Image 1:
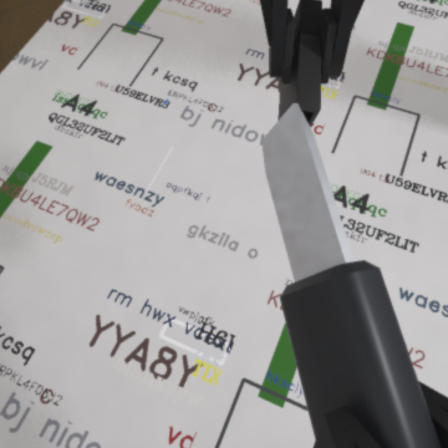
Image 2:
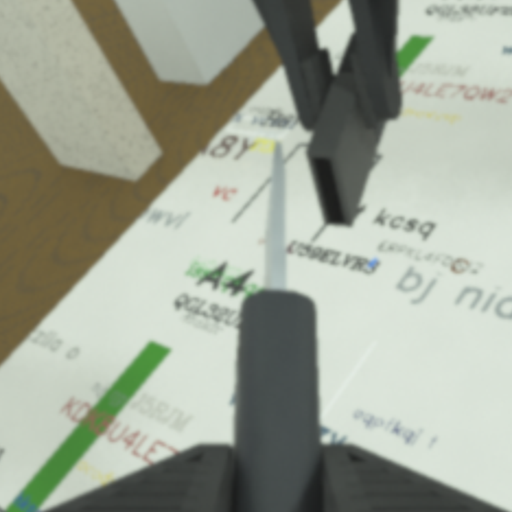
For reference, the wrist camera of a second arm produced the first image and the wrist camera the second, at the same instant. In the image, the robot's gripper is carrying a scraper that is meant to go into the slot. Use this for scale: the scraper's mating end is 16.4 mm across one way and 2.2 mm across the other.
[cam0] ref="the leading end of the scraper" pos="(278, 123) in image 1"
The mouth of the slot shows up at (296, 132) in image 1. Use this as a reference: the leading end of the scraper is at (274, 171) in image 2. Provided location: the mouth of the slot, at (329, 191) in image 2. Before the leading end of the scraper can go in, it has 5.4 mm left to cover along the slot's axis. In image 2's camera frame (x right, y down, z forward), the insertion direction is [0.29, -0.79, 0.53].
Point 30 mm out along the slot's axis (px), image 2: (283, 320)
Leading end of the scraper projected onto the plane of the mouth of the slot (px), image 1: (279, 102)

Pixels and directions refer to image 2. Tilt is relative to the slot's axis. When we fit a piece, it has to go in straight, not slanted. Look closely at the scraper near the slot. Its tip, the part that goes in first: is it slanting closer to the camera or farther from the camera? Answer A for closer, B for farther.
B

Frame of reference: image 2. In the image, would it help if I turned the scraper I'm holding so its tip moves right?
Yes

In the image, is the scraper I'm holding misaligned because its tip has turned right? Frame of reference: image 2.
No
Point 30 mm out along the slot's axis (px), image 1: (292, 244)
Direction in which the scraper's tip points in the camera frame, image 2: [0.00, -0.78, 0.62]

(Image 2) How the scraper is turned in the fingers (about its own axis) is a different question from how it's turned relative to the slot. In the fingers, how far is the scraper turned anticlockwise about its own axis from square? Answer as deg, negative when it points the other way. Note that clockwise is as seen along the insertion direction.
-5

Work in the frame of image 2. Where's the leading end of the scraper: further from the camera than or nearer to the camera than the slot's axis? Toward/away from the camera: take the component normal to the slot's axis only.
Nearer

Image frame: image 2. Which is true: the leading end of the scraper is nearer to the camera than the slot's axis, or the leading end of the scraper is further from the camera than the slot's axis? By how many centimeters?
0.61 cm nearer
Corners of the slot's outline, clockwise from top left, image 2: (312, 157), (330, 158), (345, 224), (328, 222)
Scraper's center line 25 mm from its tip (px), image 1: (308, 227)
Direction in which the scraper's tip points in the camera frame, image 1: [-0.23, -0.93, 0.28]

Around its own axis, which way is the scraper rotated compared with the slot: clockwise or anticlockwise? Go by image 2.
Clockwise

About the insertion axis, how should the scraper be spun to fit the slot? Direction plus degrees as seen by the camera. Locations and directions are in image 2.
CCW 17°

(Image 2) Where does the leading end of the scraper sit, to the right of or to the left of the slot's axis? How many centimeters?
1.07 cm left

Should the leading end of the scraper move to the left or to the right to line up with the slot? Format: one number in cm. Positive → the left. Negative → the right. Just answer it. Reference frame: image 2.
-1.07
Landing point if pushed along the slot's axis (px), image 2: (283, 150)

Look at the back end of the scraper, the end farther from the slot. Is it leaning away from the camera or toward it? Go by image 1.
Away
